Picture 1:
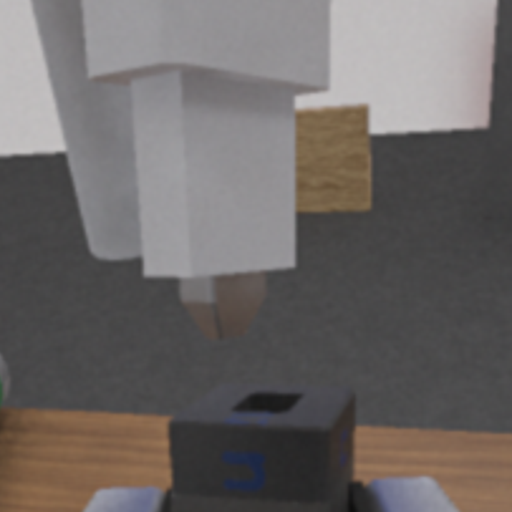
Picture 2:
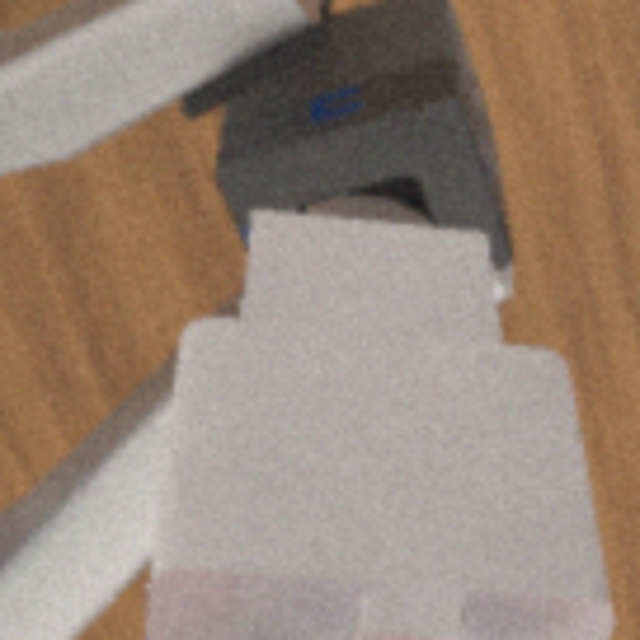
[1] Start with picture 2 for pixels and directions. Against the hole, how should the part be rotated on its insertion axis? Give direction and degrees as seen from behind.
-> Anticlockwise 25°

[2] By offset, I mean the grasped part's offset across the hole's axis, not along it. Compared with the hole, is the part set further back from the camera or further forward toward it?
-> Further forward
